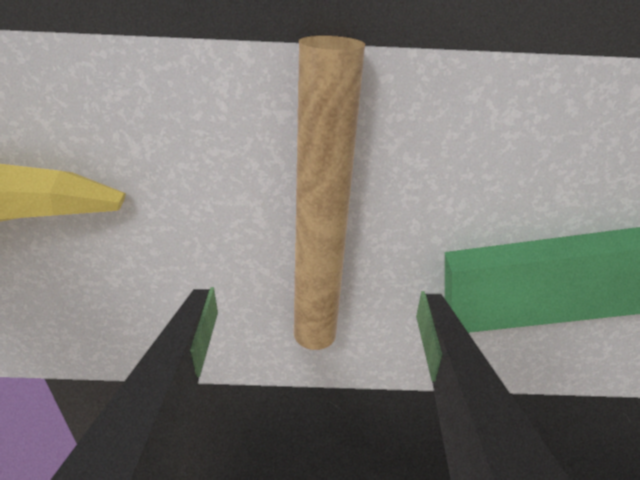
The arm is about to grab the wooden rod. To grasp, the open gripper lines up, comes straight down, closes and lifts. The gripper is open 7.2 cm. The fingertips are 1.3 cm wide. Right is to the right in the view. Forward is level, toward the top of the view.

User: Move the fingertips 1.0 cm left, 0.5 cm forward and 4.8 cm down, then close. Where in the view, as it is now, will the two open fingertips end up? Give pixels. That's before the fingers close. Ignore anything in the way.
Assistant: (213, 216) and (377, 219)

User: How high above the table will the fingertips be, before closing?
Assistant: 0.9 cm

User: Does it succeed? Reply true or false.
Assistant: true

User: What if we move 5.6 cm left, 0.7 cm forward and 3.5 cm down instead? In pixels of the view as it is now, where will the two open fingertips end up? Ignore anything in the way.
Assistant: (96, 228) and (270, 231)

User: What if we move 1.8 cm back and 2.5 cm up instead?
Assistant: (208, 391) and (424, 395)
